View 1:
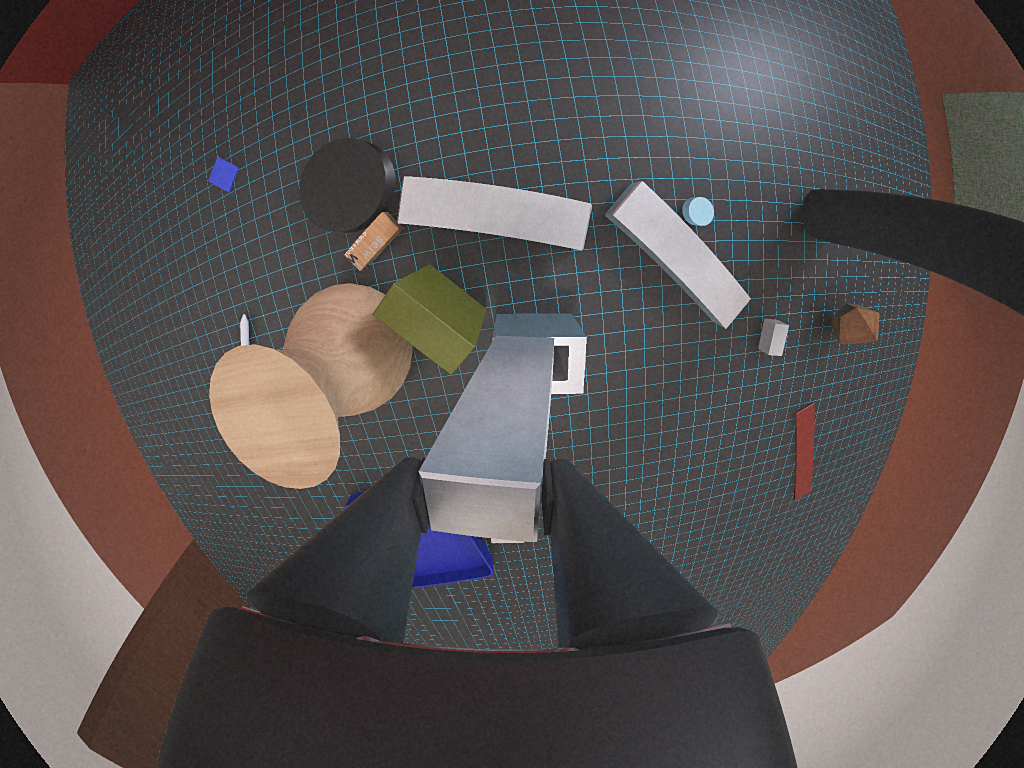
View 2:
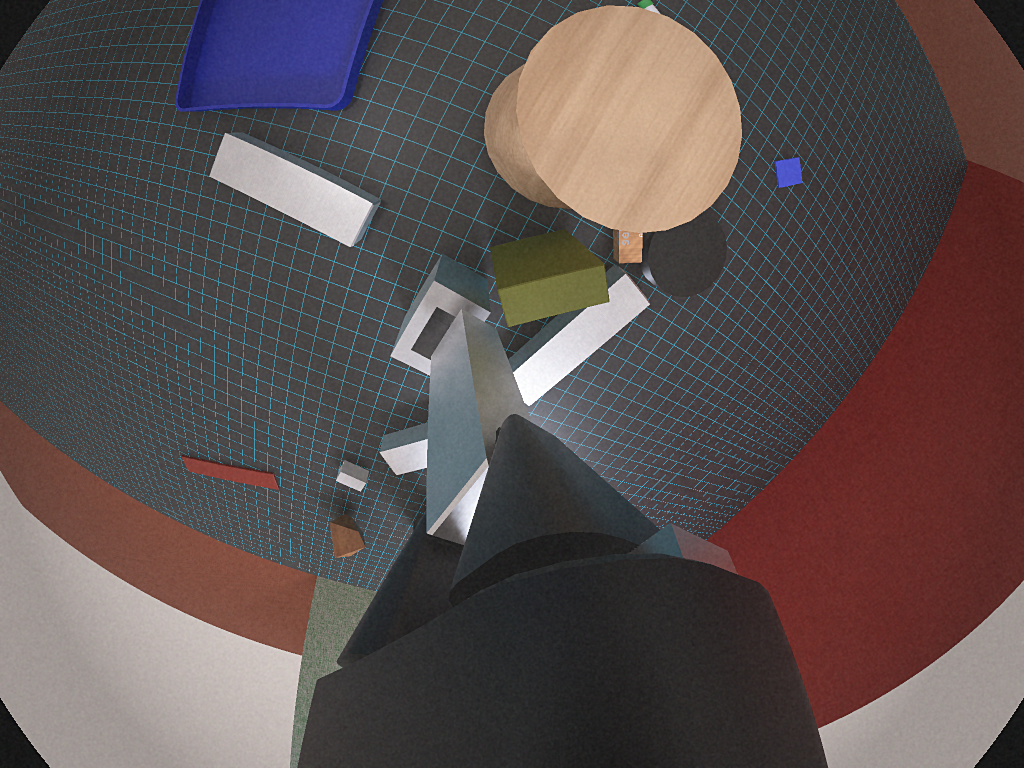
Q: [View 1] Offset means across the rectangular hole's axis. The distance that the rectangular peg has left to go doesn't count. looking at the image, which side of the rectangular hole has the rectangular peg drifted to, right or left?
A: left
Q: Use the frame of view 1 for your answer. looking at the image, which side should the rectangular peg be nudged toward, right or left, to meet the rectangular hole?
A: right
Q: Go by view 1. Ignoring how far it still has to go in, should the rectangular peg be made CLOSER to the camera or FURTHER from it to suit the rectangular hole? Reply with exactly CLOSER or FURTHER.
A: FURTHER
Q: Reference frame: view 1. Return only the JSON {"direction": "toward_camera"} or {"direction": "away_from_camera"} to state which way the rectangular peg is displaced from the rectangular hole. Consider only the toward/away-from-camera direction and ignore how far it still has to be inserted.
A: {"direction": "toward_camera"}
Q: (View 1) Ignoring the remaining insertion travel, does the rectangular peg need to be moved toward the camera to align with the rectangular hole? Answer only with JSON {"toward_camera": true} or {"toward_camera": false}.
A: {"toward_camera": false}
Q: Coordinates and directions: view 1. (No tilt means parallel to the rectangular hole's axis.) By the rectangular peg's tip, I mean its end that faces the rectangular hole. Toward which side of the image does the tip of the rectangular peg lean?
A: Right
